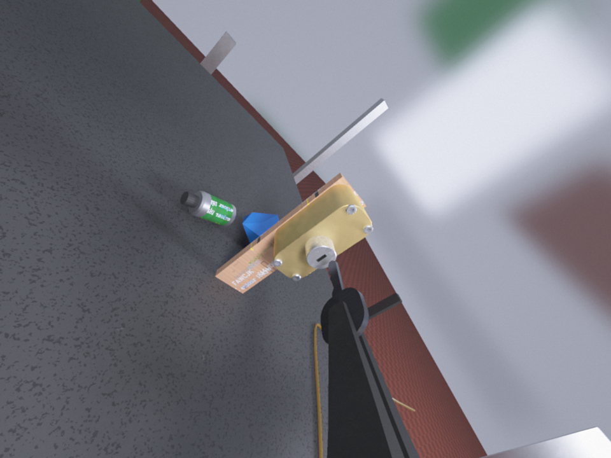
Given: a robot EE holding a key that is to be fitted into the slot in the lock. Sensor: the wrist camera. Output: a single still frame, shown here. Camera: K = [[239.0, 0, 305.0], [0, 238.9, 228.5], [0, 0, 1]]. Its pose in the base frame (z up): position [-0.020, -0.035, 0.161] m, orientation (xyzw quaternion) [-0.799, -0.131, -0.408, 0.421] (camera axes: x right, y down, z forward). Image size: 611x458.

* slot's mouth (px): (321, 258)
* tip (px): (331, 262)
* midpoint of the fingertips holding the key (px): (340, 307)
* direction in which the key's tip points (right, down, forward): [-0.05, -0.54, 0.84]
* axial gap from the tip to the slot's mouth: 7 mm
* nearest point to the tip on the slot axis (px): (322, 264)

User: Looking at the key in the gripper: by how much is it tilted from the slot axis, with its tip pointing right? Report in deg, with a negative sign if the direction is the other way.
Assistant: 1.6

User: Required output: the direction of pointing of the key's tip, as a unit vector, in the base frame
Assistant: [0.13, 0.99, 0.01]

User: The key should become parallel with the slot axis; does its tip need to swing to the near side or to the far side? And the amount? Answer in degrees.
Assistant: near side, 2.2 degrees

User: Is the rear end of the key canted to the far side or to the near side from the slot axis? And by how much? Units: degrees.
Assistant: near side, 2.2 degrees

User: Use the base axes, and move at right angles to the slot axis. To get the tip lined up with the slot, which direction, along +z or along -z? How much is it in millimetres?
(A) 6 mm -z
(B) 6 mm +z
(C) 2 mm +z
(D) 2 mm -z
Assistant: A

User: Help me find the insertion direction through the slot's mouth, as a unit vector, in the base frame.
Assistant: [0.08, 1.00, 0.00]

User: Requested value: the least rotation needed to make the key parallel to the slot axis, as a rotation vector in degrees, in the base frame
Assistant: [0, 0, 3]

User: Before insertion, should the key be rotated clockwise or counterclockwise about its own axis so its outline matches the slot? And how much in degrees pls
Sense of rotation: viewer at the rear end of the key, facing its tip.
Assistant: Unclear from this view: somewhere between 16.0 degrees clockwise and 12.0 degrees counterclockwise. I'd look again from closer, or from another side.
